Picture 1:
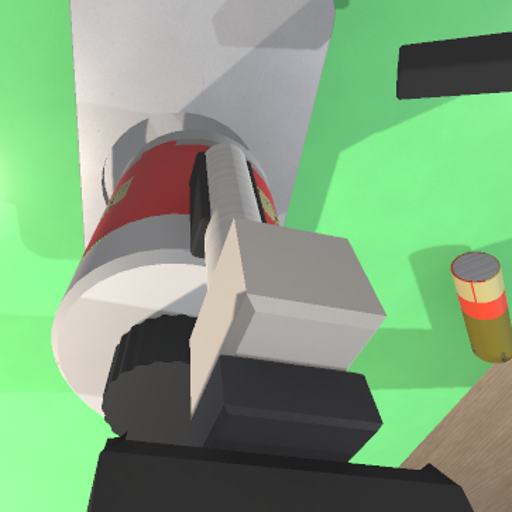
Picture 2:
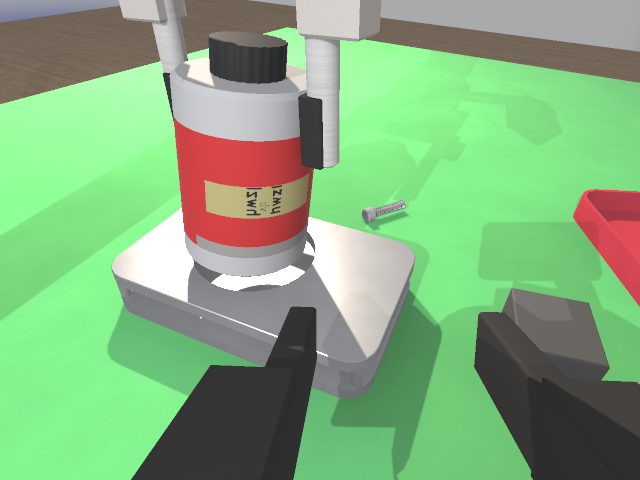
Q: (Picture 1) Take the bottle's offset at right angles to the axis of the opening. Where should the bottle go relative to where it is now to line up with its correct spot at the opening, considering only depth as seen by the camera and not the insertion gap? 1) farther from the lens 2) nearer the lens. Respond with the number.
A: 2

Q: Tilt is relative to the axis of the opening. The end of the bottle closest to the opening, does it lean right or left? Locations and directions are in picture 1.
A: It leans right.

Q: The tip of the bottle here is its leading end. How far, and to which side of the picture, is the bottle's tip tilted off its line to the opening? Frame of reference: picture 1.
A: 4° to the right

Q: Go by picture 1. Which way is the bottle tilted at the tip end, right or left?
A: Right

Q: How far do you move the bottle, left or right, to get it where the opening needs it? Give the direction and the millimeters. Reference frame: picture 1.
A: 5 mm left

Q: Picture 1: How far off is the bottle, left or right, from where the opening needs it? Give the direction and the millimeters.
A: 5 mm right

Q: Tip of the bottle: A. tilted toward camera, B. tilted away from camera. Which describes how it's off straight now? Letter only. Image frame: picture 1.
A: B
